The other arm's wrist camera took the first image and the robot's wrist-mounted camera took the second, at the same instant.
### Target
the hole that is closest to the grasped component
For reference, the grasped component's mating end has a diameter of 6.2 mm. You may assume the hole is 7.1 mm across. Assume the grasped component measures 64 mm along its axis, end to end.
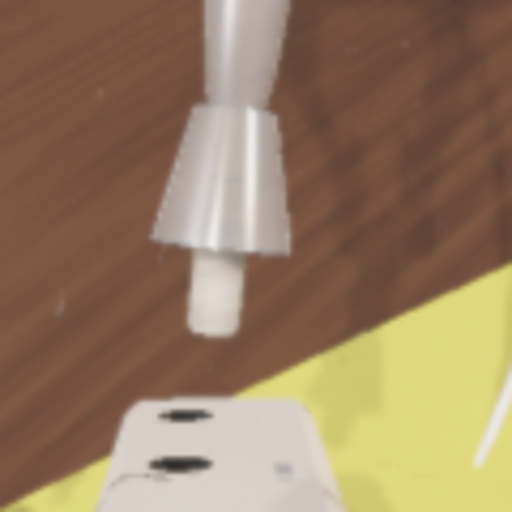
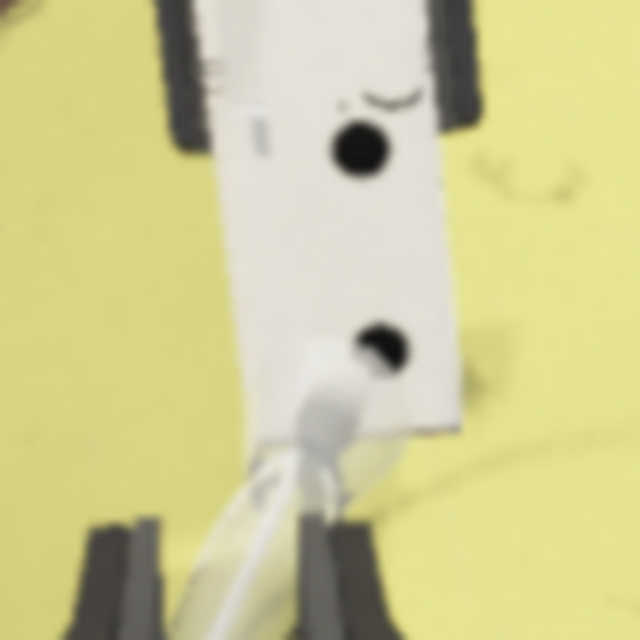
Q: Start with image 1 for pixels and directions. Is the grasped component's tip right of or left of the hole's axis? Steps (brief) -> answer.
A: Leading end at (212, 332), hole at (185, 415)
Gap along the axis ≈ 10.6 mm
Pushed straight in, it lands at (213, 415)
Its miss has a component of 27.5 px right
Scale that way ≈ 7.99 px/mm
Offset = 27.5 / 7.99 = 3.4 mm
=> right
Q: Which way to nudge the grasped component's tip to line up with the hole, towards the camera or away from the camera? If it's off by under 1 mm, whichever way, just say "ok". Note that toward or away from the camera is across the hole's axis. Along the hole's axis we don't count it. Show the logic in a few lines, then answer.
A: Image 1: leading end at (212, 332), hole at (185, 415)
Image 2: leading end at (346, 380), hole at (381, 350)
Let g be the gap along the axis, d the offset away from image 1's camera, and s the offset to the right in image 1
s ≈ 3.4 mm
In image 1 it looks 10.2 mm out along the axis: 0.98 g + 0.22 d = 10.2
In image 2 it looks 3.6 mm out along the axis: 0.3 g + 0.93 d + 0.19 s = 3.6
Solving: g = 10.5 mm, d = -0.2 mm
=> ok
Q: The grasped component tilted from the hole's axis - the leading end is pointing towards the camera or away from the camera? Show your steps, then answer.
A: If it were straight, the grasped component would be seen about 81° from end-on
It's seen about 83° from end-on
Its back end leans 83 - 81 = 2° away from the camera, so its leading end points towards the camera
=> towards
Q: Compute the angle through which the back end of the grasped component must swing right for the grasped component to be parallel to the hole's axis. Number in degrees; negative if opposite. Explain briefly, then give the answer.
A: Leading end at (212, 332)
30 mm back along its center line: (237, 89)
If it were straight, that would be at (208, 87)
The difference has a component of 29.0 px right
At about 8.3 px/mm, that's 29.0 / 8.3 = 3.5 mm
Its back end leans asin(3.5 / 30) = 7° that way, so its leading end points left
=> -7
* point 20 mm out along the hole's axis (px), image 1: (182, 256)
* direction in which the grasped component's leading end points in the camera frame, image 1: [-0.10, 0.97, 0.23]
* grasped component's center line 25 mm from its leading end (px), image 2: (303, 475)
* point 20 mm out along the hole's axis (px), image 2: (374, 409)
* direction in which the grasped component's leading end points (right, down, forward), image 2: [0.24, -0.39, 0.89]
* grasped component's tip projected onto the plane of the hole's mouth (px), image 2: (350, 350)
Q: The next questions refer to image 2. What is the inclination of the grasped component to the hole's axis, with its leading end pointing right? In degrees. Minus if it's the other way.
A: 6
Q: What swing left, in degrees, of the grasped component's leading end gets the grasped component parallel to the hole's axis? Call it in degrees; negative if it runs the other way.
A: 6
